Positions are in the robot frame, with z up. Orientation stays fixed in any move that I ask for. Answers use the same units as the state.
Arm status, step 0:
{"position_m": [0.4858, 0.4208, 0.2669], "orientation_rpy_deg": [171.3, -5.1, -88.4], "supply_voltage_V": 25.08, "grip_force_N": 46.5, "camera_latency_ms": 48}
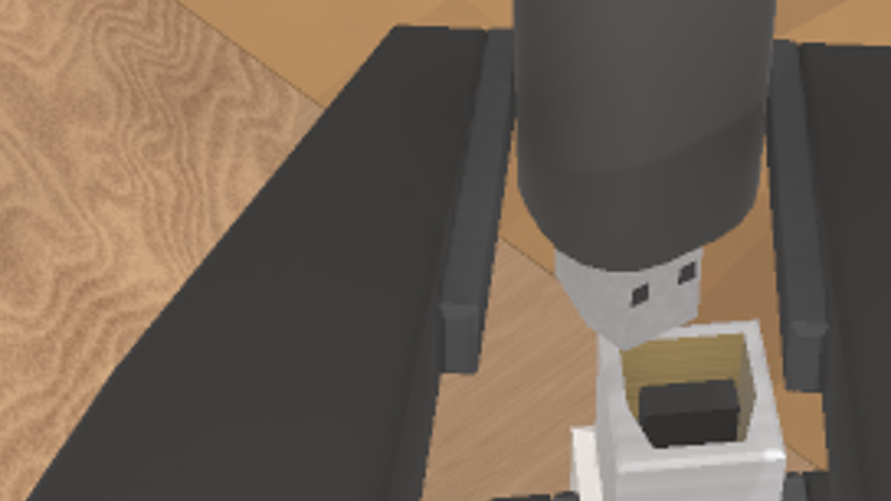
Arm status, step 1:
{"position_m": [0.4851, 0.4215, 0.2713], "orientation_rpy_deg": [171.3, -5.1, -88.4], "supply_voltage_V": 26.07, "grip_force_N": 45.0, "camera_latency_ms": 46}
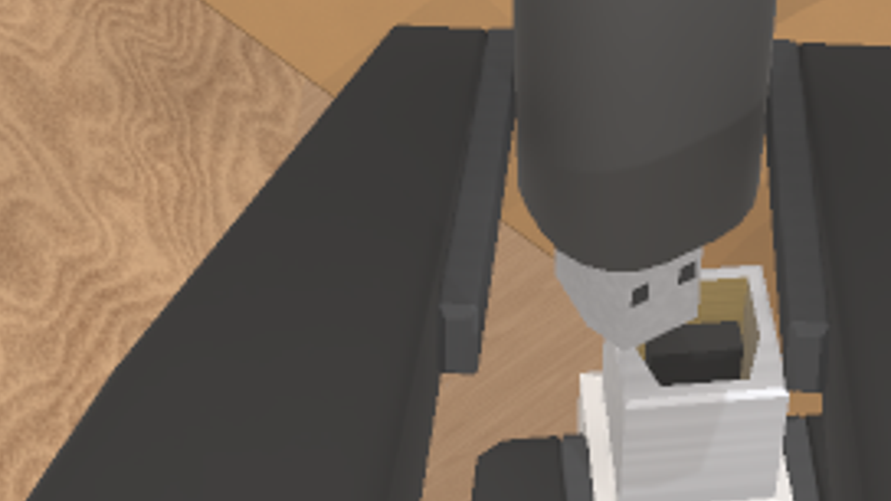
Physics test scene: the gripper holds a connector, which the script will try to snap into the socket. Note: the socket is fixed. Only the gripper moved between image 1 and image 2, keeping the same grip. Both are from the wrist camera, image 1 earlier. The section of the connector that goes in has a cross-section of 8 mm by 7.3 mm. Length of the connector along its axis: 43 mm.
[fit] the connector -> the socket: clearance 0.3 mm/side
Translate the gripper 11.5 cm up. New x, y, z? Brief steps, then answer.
Now at [0.4851, 0.4215, 0.2713]
Move by [0.0000, 0.0000, 0.1150]
x: 0.4851 + 0.0000 = 0.4851
y: 0.4215 + 0.0000 = 0.4215
z: 0.2713 + 0.1150 = 0.3863
Final answer: [0.4851, 0.4215, 0.3863]
